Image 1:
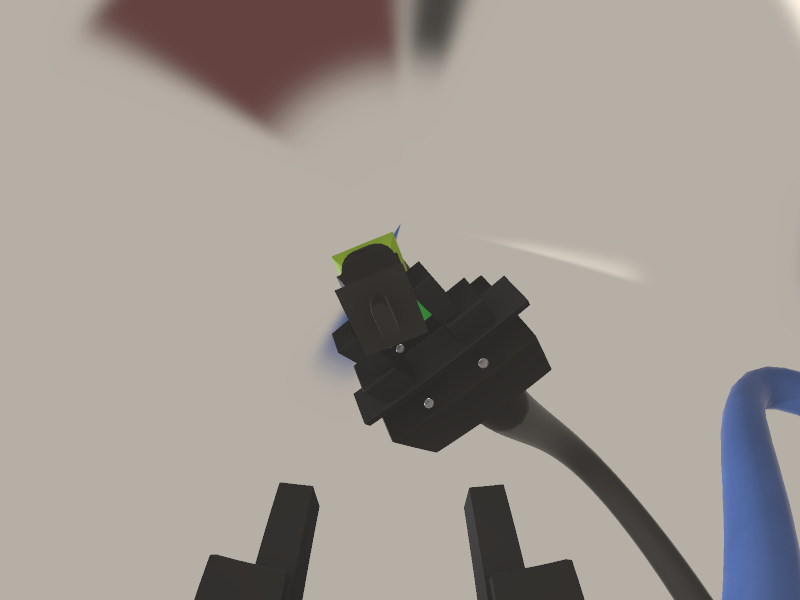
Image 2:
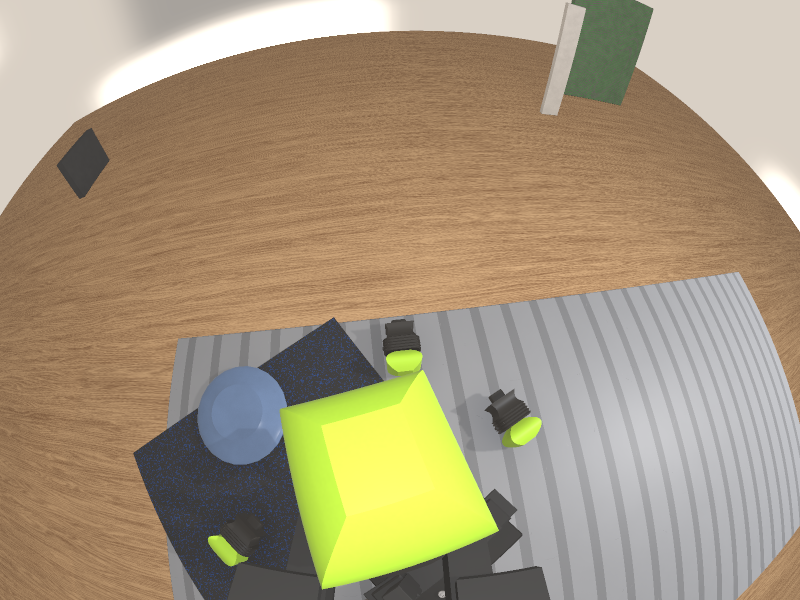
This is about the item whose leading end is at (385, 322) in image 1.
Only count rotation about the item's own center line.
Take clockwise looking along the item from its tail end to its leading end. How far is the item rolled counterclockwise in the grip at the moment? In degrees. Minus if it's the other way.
+19

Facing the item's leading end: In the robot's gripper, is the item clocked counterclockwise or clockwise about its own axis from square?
Clockwise

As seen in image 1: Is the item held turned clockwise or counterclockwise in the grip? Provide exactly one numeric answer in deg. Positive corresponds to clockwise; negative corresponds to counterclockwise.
+19

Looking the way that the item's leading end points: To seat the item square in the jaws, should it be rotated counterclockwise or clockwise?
Clockwise
